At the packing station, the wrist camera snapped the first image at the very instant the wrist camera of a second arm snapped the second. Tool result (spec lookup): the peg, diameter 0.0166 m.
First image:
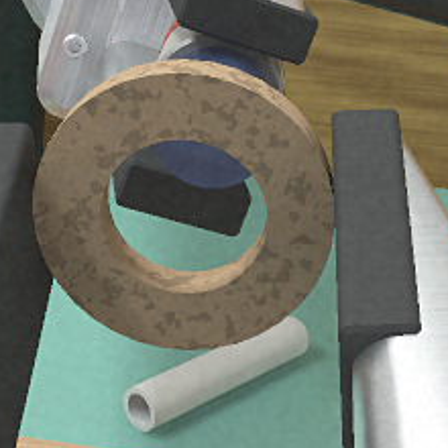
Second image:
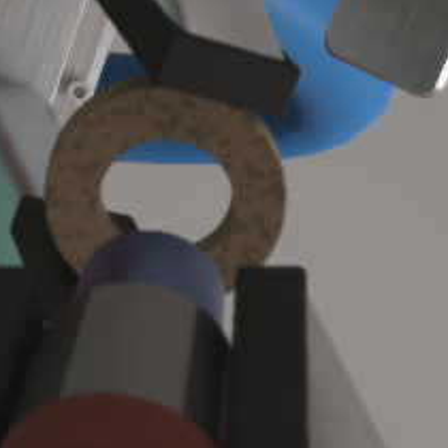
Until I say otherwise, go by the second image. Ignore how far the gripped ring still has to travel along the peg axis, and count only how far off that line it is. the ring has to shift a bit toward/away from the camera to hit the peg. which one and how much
toward, 2 mm

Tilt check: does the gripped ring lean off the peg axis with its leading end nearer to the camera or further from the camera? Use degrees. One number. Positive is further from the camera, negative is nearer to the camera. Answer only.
-2

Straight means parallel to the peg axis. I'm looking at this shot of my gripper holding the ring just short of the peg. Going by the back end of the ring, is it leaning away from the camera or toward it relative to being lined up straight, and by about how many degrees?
Away from the camera, 2°

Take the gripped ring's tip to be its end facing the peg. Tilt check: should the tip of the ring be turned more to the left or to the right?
left

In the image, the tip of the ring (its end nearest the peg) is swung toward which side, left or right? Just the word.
right

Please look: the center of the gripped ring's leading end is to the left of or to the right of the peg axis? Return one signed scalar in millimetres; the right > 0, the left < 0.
-1

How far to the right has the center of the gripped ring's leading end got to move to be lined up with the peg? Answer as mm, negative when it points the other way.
1
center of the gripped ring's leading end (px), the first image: (189, 199)
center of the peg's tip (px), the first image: (212, 129)
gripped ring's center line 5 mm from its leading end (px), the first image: (184, 217)
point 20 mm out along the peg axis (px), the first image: (206, 174)
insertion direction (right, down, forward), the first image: [-0.04, -0.32, 0.95]
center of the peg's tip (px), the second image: (152, 296)
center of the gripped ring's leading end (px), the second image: (166, 204)
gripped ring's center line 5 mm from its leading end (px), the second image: (166, 189)
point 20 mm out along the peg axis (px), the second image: (167, 220)
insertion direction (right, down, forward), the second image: [0.00, 0.53, -0.85]
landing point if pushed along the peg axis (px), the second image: (144, 306)
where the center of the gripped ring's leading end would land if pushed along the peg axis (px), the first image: (200, 132)

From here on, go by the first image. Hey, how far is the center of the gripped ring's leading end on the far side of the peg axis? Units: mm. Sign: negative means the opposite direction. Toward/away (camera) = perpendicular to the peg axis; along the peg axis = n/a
1
